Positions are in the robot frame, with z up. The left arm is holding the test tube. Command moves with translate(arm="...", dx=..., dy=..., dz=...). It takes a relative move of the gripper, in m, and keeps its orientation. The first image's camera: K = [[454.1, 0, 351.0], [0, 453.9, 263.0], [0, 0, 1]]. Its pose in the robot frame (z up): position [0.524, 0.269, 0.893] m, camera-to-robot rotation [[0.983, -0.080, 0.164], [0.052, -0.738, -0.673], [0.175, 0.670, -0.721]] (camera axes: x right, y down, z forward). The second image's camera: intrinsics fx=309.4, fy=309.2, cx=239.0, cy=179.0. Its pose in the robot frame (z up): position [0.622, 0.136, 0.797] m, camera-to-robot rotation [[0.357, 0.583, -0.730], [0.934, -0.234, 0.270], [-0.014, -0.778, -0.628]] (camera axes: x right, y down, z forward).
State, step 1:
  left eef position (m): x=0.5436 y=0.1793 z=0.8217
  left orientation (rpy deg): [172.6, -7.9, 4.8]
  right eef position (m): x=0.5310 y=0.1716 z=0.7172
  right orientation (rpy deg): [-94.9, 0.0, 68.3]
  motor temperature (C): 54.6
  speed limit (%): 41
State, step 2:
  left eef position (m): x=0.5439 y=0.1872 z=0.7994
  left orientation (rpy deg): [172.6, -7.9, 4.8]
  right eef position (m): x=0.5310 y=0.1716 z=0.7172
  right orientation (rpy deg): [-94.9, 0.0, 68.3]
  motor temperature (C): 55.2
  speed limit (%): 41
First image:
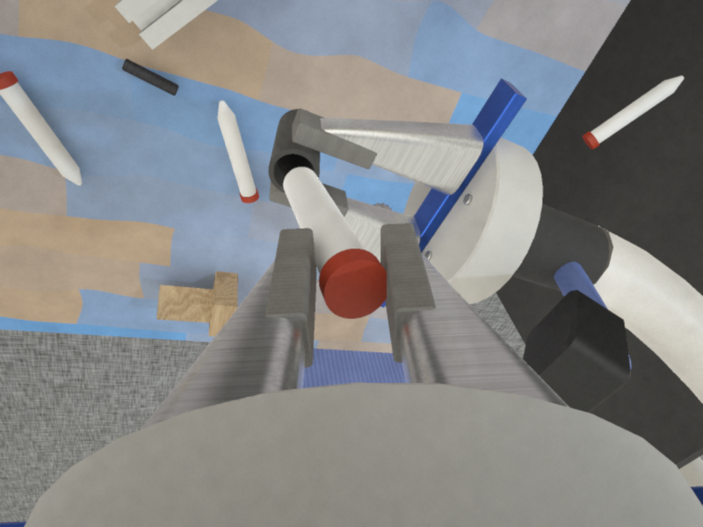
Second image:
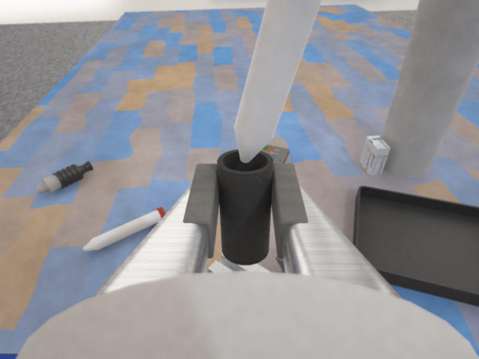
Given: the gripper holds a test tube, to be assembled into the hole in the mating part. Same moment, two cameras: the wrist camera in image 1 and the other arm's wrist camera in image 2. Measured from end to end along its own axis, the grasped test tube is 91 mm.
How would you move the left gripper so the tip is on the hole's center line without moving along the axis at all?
translate(arm="left", dx=-0.0008, dy=0.0005, dz=-0.0001)

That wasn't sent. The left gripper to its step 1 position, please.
translate(arm="left", dx=-0.0003, dy=-0.0079, dz=0.0223)
